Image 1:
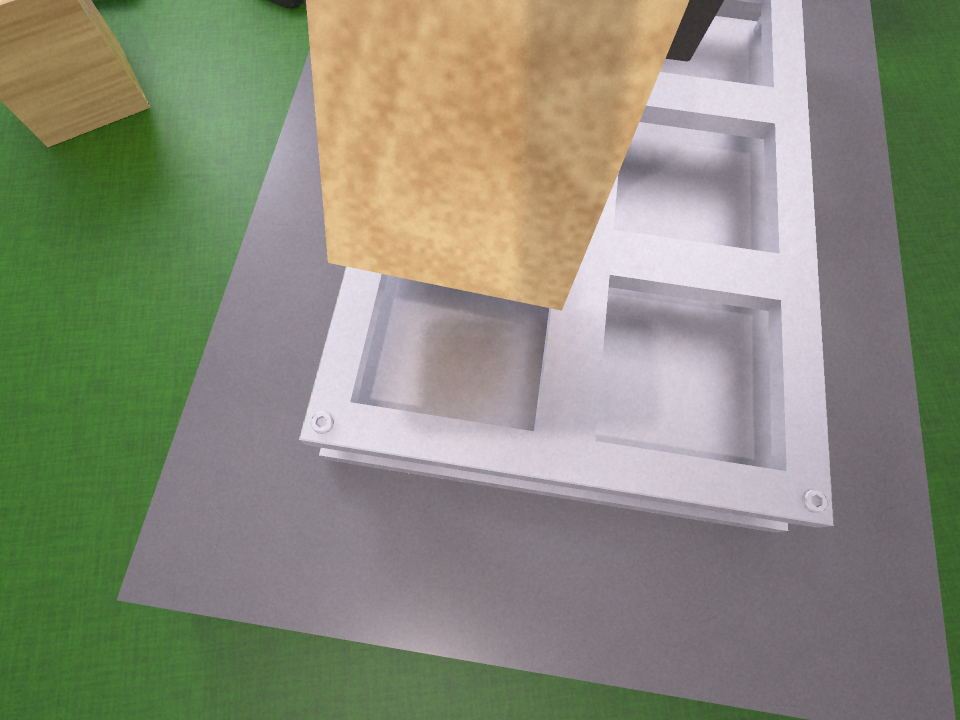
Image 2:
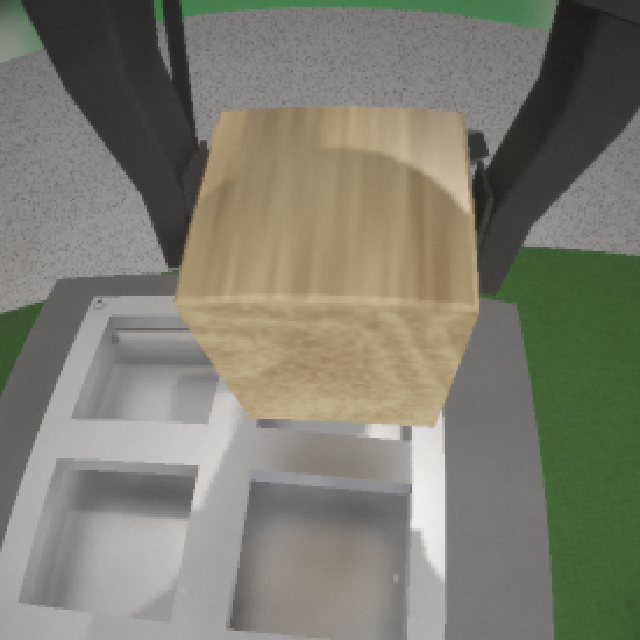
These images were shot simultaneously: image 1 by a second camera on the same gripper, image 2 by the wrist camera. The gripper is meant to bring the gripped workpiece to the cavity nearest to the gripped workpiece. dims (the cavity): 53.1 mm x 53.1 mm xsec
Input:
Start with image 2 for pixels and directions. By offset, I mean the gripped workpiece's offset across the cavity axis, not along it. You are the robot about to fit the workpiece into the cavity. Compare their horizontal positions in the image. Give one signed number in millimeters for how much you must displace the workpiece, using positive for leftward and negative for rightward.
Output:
+1.4 mm
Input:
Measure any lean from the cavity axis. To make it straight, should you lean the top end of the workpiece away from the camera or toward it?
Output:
away
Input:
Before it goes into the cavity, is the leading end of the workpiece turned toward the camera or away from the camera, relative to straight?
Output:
away
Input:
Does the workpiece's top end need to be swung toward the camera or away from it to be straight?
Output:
The top end needs to be swung away from the camera.
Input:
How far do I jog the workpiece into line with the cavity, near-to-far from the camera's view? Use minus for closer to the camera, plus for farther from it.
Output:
+16.2 mm
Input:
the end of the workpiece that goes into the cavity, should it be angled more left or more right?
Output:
left
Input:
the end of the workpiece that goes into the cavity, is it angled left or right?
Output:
right
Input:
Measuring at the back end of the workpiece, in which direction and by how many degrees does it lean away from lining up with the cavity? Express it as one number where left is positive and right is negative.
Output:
+5°
